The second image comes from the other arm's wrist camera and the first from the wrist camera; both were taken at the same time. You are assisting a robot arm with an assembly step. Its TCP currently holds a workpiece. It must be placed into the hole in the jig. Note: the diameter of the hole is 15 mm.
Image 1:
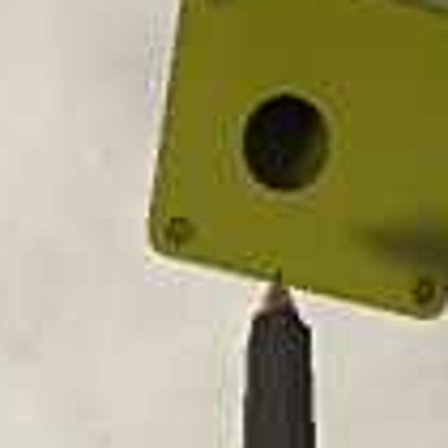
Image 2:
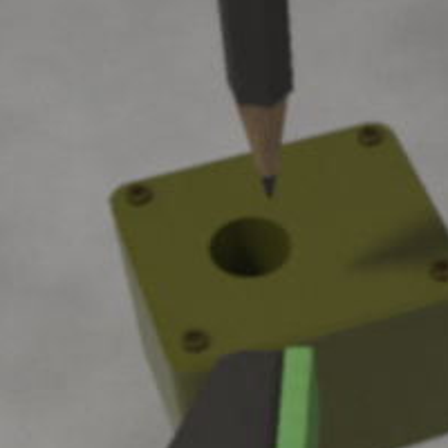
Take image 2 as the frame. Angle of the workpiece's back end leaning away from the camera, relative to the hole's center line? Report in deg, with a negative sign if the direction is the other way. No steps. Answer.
0
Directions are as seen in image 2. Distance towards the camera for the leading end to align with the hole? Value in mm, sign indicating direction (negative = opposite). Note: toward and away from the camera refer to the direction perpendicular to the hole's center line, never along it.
-11.4
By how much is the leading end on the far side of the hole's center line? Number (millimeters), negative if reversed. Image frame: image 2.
-11.4
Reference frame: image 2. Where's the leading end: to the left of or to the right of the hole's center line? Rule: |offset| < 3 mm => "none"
Right
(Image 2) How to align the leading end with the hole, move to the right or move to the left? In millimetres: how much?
Left, 4.3 mm
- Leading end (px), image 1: [278, 275]
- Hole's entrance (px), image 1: [286, 144]
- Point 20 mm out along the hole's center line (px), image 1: [286, 186]
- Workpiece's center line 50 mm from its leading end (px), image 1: [278, 427]
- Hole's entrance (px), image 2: [250, 246]
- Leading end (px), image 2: [270, 195]
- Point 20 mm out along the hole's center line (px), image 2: [240, 165]
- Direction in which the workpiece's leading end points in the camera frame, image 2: [-0.03, 0.57, 0.82]
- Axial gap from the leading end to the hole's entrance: 23.8 mm
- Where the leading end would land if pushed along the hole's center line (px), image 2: [279, 292]
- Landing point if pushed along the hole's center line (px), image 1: [278, 220]
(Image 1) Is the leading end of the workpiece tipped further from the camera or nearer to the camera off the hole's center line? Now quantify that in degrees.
0°
